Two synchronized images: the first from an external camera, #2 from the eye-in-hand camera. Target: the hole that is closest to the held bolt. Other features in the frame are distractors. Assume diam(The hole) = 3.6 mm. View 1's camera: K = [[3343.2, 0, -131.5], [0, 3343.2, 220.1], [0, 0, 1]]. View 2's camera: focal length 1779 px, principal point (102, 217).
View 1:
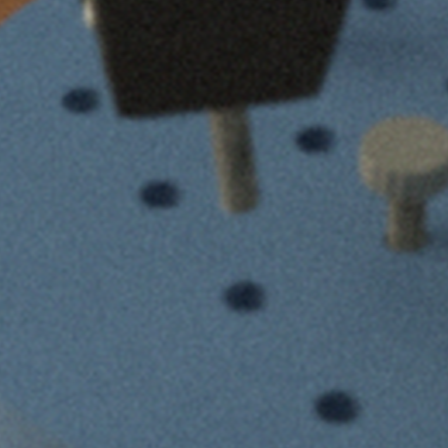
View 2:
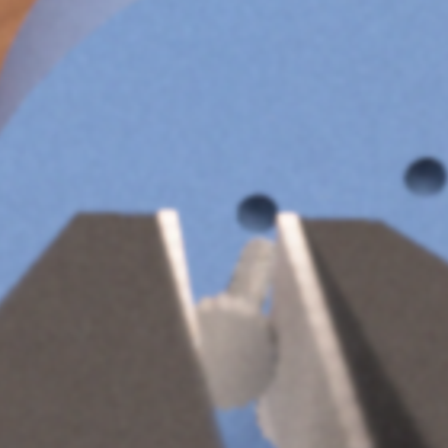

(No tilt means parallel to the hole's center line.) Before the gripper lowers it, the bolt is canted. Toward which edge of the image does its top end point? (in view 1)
Left

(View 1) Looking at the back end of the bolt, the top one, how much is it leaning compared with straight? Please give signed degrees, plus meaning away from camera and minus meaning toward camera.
-11°

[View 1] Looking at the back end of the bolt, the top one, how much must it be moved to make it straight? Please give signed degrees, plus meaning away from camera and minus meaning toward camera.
+11°
